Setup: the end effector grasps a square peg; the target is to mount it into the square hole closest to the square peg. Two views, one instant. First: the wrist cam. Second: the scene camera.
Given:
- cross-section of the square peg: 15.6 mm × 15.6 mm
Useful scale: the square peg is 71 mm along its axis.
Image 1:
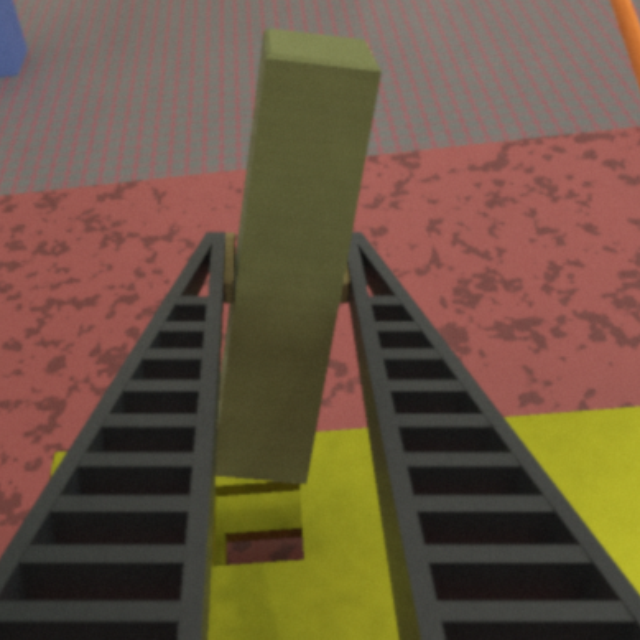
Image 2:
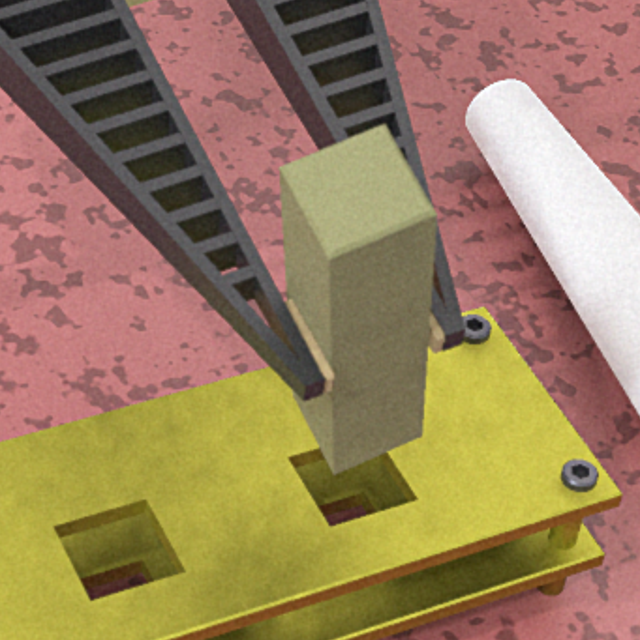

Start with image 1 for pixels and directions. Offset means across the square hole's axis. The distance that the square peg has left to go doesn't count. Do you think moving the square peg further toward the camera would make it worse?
No
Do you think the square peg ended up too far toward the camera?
No
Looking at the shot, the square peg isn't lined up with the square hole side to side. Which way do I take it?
Left
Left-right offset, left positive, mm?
-2.4 mm
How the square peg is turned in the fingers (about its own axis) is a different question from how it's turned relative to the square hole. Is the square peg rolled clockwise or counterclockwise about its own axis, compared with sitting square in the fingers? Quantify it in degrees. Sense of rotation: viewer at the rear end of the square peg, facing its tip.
Counterclockwise, 1 degree
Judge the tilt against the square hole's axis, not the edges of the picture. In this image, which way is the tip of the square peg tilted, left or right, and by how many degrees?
Left, 15 degrees
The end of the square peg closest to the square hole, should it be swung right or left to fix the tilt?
It should be swung right.
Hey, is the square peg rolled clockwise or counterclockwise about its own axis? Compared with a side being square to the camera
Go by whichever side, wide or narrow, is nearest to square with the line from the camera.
Counterclockwise
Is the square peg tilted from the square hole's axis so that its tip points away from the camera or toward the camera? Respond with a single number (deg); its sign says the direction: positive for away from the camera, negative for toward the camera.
-12
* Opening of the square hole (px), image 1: (257, 521)
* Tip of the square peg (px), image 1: (258, 451)
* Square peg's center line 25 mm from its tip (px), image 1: (277, 327)
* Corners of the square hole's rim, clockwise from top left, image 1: (214, 486), (299, 479), (304, 560), (211, 566)
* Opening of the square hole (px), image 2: (352, 478)
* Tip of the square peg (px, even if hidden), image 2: (357, 417)
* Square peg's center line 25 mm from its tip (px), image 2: (357, 347)
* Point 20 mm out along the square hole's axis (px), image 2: (365, 396)
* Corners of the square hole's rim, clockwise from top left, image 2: (287, 457), (374, 431), (418, 499), (329, 527)
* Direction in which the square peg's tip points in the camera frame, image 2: [0.05, 0.45, 0.89]
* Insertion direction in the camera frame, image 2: [-0.07, 0.70, 0.71]
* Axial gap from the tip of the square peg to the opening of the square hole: 17.9 mm
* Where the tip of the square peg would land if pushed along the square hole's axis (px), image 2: (345, 489)
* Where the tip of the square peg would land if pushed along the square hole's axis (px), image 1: (268, 511)
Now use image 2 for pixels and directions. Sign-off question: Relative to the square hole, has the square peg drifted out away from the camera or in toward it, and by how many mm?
In toward the camera, 2.8 mm
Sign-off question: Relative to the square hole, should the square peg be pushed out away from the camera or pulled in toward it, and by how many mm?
Out away from the camera, 2.8 mm
